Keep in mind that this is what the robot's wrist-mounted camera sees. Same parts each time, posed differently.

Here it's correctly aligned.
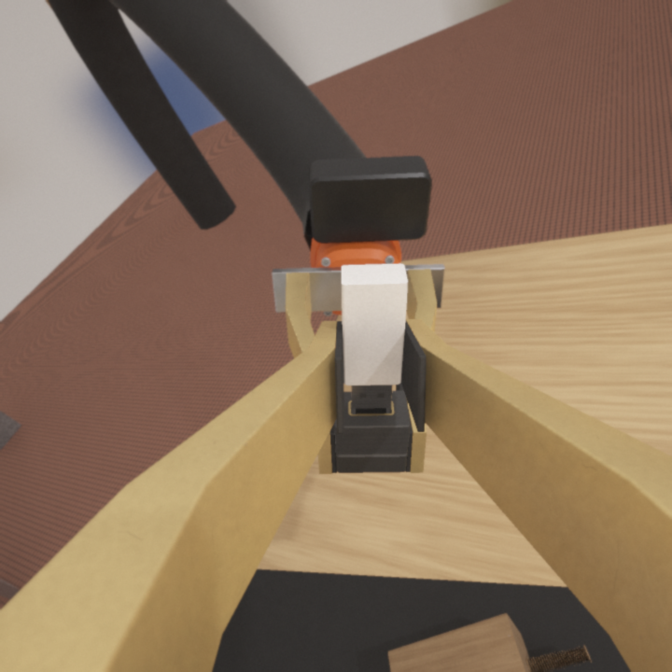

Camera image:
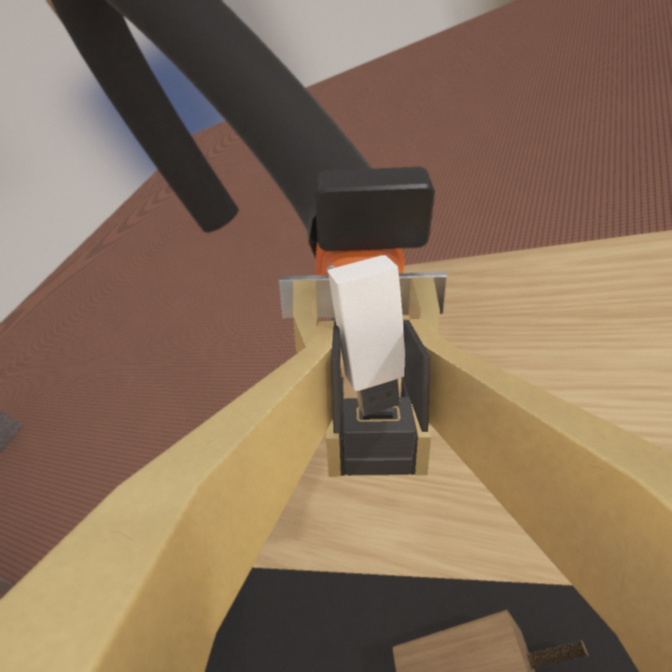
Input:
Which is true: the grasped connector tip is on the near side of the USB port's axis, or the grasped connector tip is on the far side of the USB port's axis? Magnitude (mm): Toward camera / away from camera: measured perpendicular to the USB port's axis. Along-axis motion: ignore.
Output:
near side, 6 mm
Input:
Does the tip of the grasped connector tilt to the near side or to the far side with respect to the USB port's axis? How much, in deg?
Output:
near side, 4.9 deg
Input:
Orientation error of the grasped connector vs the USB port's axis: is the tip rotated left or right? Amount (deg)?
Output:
right, 7.0 deg
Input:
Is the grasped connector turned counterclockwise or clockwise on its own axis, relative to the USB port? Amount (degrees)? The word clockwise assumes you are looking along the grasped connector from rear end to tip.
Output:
counterclockwise, 17.5 deg
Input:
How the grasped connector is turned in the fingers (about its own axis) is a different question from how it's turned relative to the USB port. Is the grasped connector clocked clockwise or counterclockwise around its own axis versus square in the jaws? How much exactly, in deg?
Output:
counterclockwise, 17.2 deg
